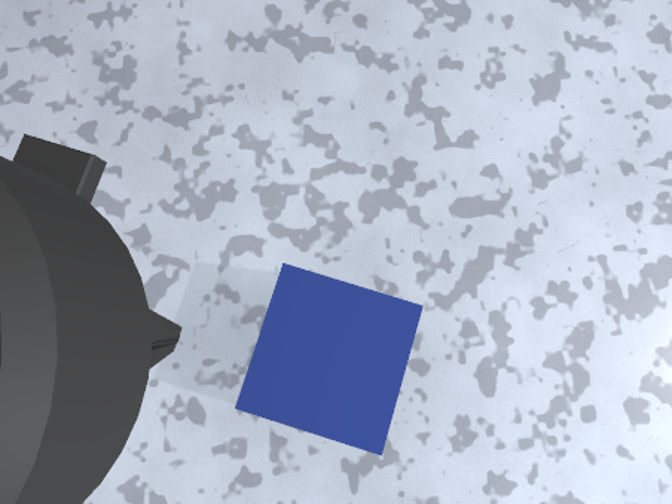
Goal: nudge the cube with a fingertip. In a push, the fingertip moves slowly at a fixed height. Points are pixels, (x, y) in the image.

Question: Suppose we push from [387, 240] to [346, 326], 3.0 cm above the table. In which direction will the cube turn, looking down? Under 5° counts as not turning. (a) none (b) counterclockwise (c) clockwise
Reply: a
